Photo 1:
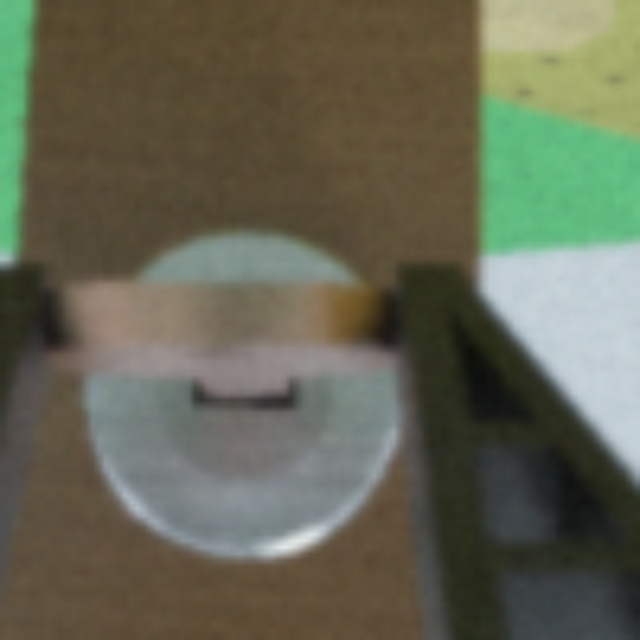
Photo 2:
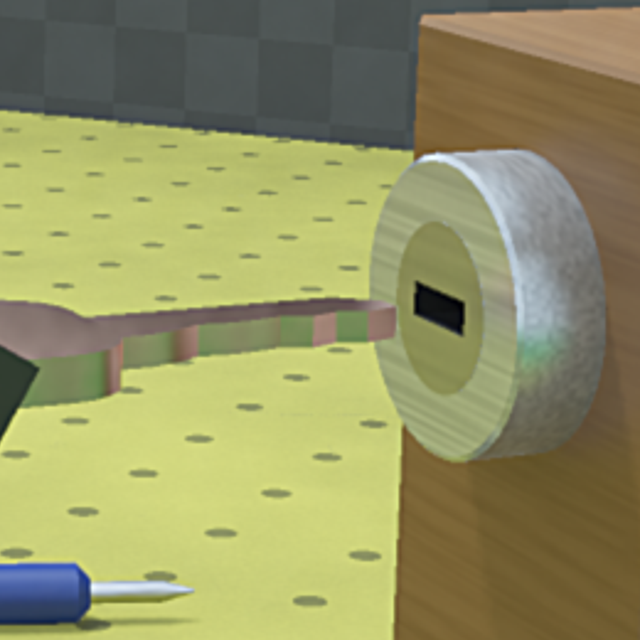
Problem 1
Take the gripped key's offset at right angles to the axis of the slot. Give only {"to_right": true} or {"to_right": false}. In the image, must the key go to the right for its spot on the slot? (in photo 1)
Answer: {"to_right": true}
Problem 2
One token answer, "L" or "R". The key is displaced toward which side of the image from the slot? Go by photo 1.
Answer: L
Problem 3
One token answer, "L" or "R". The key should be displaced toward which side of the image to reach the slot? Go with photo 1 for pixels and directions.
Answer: R
